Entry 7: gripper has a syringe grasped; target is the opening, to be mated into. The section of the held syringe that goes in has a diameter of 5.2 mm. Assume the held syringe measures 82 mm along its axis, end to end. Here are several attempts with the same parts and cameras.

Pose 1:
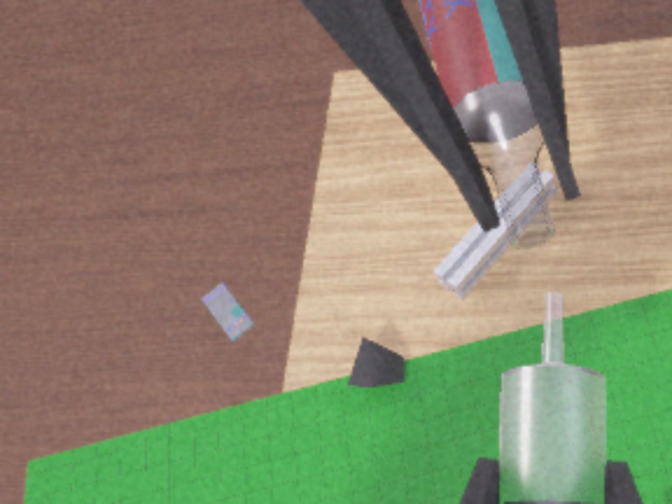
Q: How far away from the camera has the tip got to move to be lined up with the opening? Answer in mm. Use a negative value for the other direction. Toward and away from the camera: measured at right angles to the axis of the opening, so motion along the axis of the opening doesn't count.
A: 1
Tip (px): (554, 294)
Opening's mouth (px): (533, 238)

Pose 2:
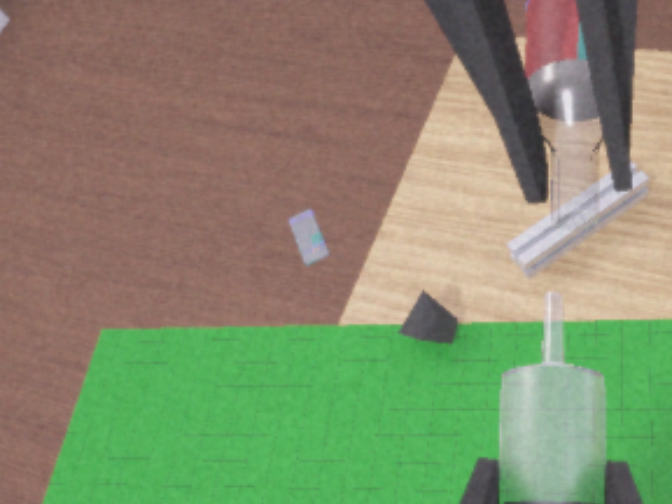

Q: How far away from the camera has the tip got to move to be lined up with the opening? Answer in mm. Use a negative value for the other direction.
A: -1

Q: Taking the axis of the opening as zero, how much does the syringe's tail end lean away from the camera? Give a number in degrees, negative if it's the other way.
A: 0
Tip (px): (554, 294)
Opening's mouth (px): (574, 221)

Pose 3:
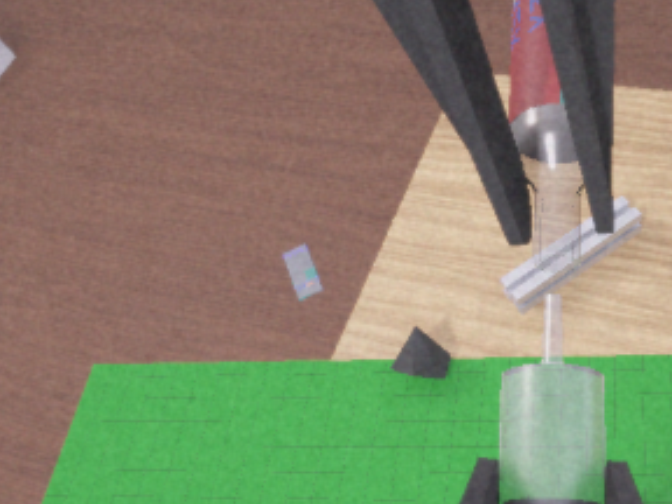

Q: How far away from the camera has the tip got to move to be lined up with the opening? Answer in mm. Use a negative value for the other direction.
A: -1

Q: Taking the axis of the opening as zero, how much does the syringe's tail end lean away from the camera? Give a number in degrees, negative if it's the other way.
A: 0
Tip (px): (553, 296)
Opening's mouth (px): (557, 263)

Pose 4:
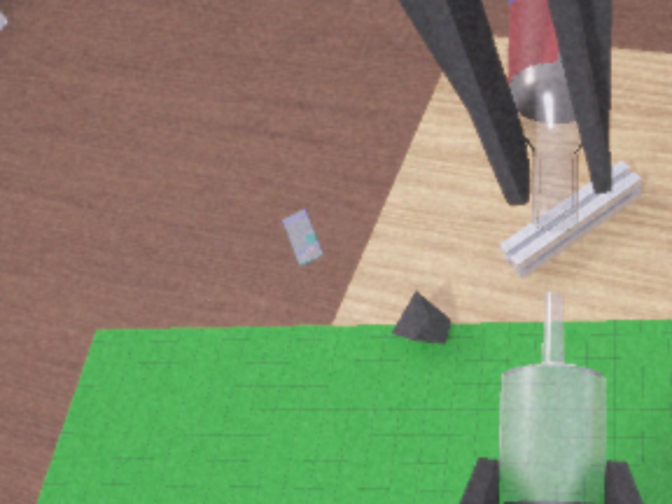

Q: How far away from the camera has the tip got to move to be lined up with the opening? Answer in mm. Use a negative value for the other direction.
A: 0

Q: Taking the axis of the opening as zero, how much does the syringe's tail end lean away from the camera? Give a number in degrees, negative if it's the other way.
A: 0
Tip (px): (554, 294)
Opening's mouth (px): (555, 223)

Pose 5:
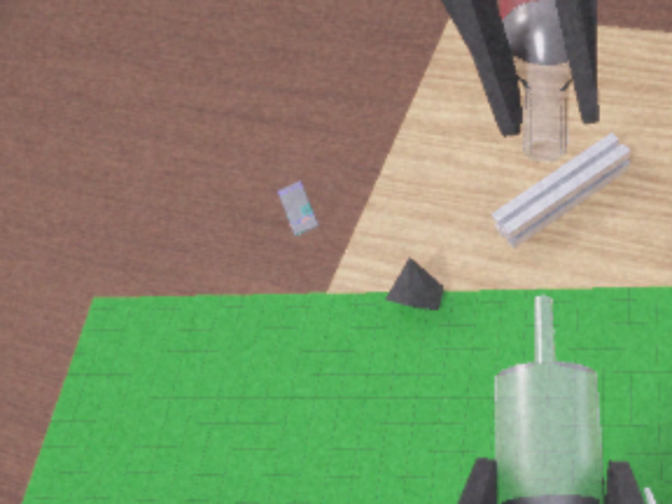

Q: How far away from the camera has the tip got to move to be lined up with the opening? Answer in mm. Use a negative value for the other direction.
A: 1

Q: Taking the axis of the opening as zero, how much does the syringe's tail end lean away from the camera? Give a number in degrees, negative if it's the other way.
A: -5
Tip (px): (542, 299)
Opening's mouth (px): (545, 151)

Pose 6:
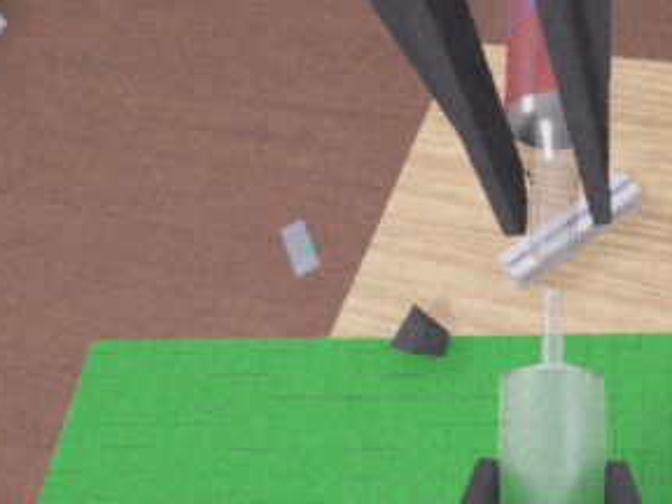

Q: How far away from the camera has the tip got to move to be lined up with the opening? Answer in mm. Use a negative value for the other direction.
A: 2

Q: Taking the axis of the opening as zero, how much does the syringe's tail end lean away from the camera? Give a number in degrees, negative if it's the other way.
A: 4
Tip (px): (552, 292)
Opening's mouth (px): (553, 255)
